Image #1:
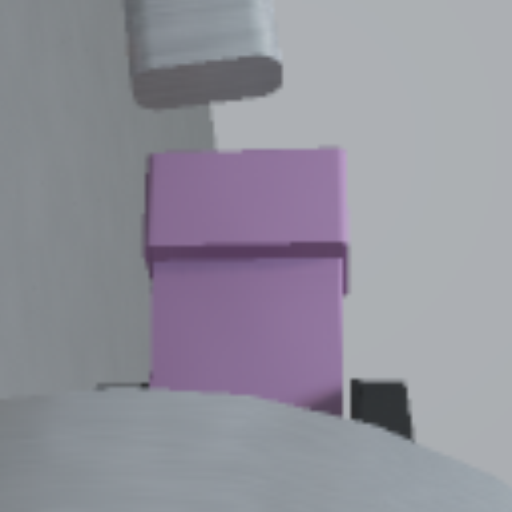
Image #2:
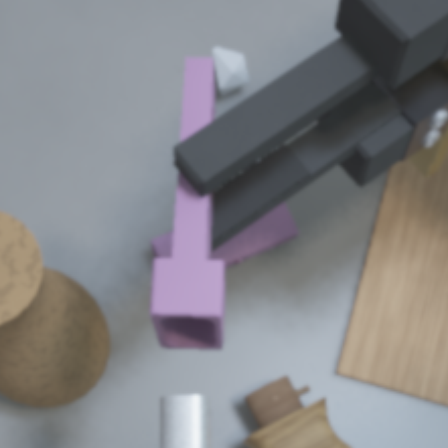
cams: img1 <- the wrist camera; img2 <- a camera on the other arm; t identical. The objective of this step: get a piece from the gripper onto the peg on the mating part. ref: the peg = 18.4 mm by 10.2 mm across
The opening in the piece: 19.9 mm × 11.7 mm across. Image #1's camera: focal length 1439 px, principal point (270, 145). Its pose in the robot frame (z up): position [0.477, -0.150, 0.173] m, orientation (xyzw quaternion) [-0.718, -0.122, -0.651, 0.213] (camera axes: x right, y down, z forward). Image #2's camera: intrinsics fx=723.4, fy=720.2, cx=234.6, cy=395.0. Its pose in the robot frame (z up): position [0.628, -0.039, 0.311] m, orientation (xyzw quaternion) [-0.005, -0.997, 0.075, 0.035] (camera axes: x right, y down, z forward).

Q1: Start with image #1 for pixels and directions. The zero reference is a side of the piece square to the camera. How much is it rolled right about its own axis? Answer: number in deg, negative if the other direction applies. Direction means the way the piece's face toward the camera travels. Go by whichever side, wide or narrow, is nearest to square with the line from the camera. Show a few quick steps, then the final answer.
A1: Across its leading end, its midline runs from (153, 181) to (346, 177)
Square to the camera, that would run from (153, 178) to (346, 180)
So it's rolled about 4° left
=> -4
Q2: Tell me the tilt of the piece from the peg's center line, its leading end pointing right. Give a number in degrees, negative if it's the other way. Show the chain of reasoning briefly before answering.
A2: Leading end at (249, 179)
20 mm back along its center line: (248, 338)
If it were straight, that would be at (270, 340)
The difference has a component of 21.8 px left
At about 9.07 px/mm, that's 21.8 / 9.07 = 2.4 mm
Its tail end leans asin(2.4 / 20) = 7° that way, so its leading end points right
=> 7
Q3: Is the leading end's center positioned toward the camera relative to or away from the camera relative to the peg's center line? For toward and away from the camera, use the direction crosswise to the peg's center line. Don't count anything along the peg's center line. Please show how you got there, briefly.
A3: Image #1: leading end at (249, 179), peg at (207, 83)
Image #2: leading end at (188, 333), peg at (186, 401)
Let g be the gap along the axis, d the offset away from image #1's camera, and s the offset to the right in image #1
s ≈ 3.6 mm
In image #1 it looks 11.7 mm out along the axis: 0.86 g + 0.51 d - 0.01 s = 11.7
In image #2 it looks 0.5 mm across the axis (right is positive): -1.0 d - 0.09 s = 0.5
Solving: g = 14.1 mm, d = -0.8 mm
=> toward
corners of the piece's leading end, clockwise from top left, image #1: (145, 151), (345, 146), (347, 205), (161, 210)
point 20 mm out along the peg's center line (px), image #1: (224, 231)
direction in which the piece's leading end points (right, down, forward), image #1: [0.00, -0.86, 0.50]
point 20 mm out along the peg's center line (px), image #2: (186, 311)
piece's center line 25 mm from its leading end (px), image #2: (194, 227)
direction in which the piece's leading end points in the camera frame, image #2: [-0.03, 0.97, -0.25]
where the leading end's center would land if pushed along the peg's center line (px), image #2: (189, 398)
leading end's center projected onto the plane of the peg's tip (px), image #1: (236, 76)
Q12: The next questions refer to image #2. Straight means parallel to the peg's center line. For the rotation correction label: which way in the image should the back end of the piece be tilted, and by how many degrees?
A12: Left, 3°
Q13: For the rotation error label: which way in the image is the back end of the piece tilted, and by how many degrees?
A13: Right, 3°
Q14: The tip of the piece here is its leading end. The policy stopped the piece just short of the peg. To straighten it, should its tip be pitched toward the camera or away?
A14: Its tip should be pitched away from the camera.
